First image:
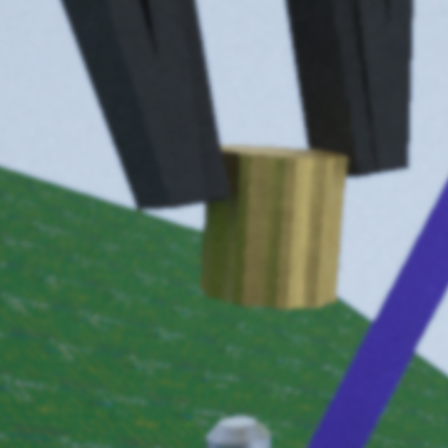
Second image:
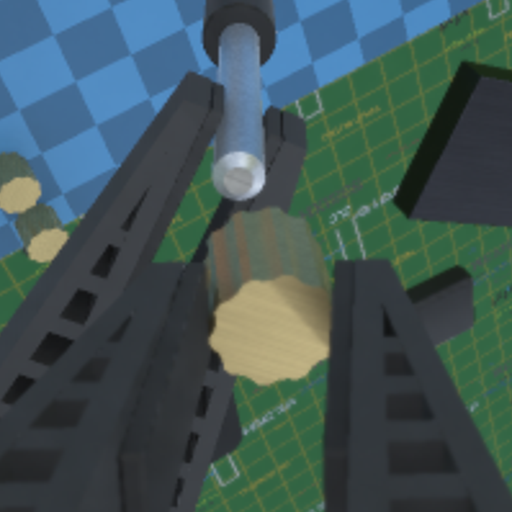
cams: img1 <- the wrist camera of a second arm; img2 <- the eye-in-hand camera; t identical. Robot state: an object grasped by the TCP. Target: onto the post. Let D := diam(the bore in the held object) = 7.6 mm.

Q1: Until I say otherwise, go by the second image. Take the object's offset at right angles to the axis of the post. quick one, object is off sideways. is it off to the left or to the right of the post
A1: to the right
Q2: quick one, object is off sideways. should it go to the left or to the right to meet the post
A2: to the left
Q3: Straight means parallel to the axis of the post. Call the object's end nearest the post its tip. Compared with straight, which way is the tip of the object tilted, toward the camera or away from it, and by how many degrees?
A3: Toward the camera, 4°
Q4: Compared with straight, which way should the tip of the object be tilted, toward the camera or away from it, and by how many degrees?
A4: Away from the camera, 4°
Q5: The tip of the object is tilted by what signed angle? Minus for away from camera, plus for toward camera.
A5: +4°
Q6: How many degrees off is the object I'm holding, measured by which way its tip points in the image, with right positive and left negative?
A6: -5°
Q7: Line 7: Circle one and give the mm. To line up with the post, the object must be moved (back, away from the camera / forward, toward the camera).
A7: Forward, toward the camera, 3.9 mm
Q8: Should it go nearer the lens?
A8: Yes
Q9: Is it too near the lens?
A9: No
